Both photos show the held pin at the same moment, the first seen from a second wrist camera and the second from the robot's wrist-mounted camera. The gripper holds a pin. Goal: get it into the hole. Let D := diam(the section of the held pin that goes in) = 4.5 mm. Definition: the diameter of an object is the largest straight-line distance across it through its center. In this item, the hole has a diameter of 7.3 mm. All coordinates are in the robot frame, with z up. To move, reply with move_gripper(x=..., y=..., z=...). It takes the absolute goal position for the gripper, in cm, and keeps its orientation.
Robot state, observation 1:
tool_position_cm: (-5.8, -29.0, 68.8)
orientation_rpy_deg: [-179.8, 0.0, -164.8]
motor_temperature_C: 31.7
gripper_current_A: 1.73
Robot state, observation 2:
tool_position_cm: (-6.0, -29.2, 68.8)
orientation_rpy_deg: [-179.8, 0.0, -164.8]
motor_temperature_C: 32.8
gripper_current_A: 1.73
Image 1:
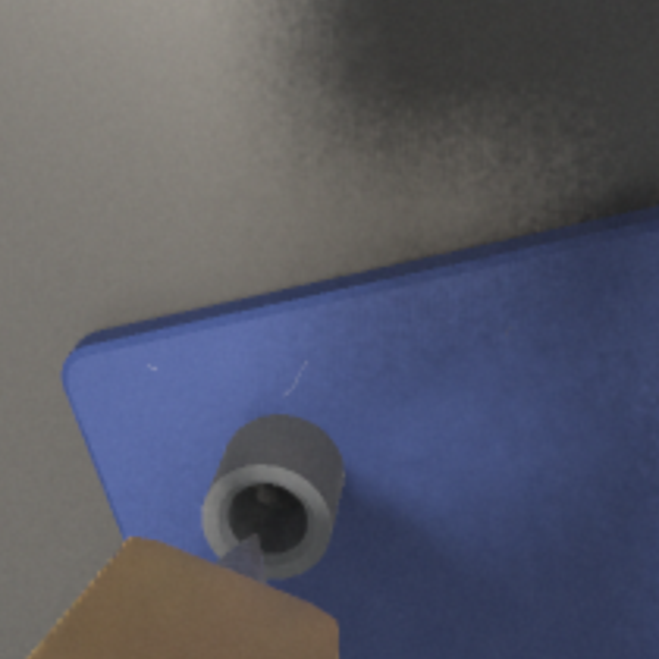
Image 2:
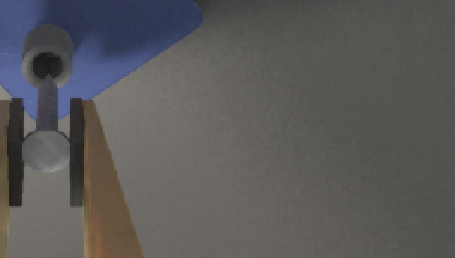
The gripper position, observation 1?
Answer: (-5.8, -29.0, 68.8)
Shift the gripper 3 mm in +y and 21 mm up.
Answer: move_gripper(x=-6.0, y=-28.9, z=70.9)
